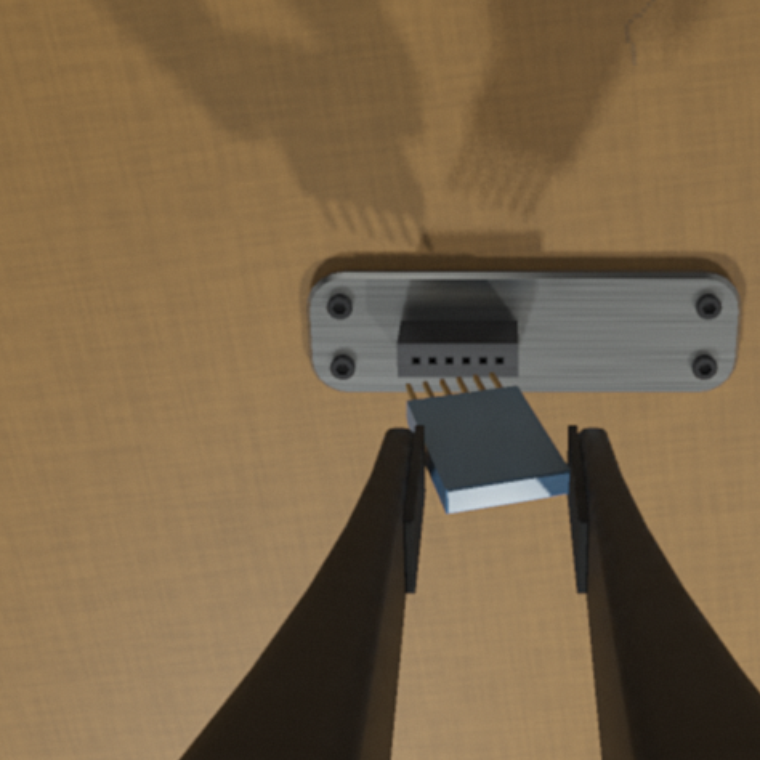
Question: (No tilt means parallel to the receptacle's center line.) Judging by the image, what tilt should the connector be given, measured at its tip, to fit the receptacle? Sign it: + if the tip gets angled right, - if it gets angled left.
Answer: 16°
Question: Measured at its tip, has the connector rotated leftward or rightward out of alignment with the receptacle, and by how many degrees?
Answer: Leftward, 16°
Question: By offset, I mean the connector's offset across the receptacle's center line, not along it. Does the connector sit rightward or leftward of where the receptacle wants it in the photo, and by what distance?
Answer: Leftward, 0.9 mm
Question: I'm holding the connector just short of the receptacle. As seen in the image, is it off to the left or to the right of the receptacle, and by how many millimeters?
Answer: To the left, 0.9 mm
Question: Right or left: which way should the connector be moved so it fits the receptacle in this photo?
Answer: right
